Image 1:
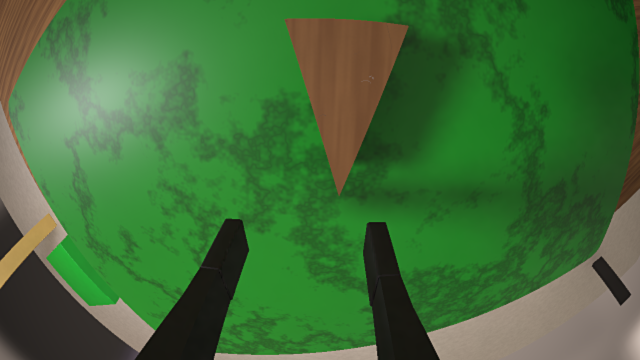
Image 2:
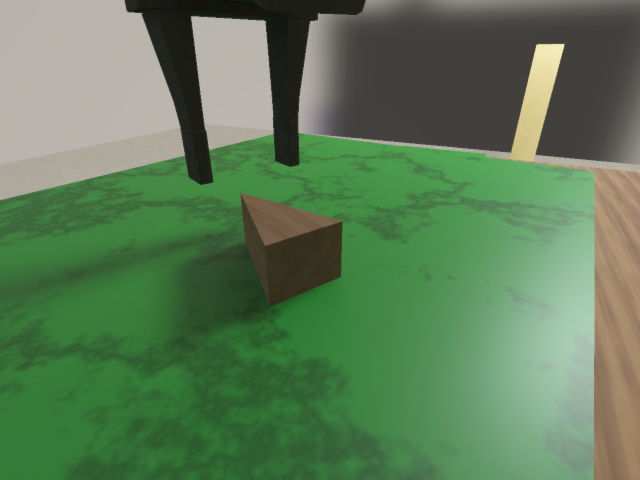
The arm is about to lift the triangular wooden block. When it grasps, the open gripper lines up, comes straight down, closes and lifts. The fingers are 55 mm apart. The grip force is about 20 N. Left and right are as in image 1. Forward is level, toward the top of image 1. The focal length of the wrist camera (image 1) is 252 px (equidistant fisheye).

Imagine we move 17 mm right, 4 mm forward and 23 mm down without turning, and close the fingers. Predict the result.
The fingers miss it, and close on air.
